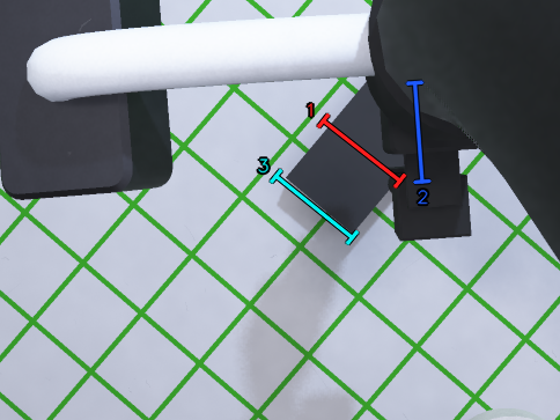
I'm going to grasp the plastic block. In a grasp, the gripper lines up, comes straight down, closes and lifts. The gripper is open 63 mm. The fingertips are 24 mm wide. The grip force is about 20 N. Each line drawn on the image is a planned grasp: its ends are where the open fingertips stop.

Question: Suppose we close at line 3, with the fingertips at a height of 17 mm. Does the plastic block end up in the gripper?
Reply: Yes.
